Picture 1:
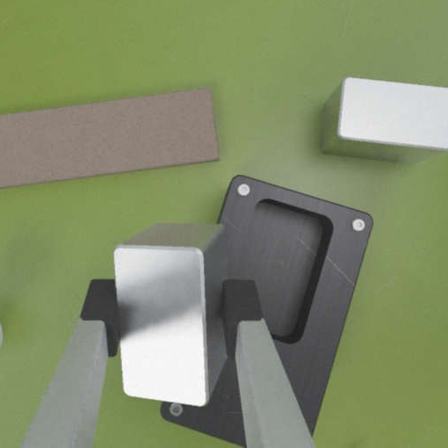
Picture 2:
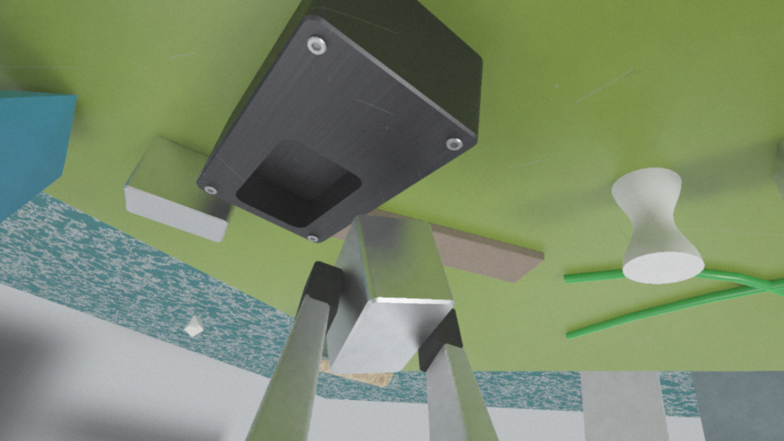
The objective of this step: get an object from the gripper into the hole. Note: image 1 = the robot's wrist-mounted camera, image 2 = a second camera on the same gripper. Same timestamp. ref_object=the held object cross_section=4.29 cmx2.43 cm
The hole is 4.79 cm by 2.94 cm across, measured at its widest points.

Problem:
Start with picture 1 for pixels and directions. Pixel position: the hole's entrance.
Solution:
(278, 270)

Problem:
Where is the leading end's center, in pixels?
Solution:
(191, 288)

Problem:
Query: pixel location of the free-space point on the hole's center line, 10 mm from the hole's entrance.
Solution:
(283, 271)

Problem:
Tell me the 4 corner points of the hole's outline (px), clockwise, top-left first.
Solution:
(258, 195), (336, 218), (299, 347), (219, 322)

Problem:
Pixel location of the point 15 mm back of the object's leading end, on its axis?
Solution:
(176, 306)

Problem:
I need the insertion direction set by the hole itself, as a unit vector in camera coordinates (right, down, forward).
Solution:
[0.04, 0.08, 1.00]

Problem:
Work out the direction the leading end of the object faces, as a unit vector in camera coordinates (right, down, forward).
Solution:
[0.29, -0.18, 0.94]

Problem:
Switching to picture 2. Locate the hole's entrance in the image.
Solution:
(294, 190)

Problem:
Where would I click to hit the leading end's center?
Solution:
(372, 260)

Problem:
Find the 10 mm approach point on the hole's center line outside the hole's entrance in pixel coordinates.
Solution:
(286, 214)

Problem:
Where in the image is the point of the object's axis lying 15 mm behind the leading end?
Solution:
(380, 299)

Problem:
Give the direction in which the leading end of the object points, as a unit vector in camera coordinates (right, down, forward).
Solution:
[-0.18, -0.74, 0.65]

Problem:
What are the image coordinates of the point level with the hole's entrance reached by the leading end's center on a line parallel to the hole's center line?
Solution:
(382, 211)

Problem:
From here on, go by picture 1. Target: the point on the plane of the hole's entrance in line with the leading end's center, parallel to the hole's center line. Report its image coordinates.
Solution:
(192, 283)

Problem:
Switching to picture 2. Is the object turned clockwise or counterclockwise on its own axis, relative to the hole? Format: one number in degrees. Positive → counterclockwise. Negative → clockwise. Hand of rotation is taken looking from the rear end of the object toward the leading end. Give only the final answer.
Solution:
17

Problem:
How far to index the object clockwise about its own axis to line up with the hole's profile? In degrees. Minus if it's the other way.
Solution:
17

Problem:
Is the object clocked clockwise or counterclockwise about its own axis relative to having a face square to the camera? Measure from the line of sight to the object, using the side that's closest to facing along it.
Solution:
Clockwise

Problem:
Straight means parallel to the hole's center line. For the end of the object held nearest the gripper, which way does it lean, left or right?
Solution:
right

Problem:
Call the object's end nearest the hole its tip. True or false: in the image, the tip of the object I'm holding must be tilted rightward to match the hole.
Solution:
True

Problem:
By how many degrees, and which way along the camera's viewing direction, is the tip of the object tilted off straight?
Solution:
14° away from the camera

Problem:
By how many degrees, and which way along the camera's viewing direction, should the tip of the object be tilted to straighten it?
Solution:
14° toward the camera
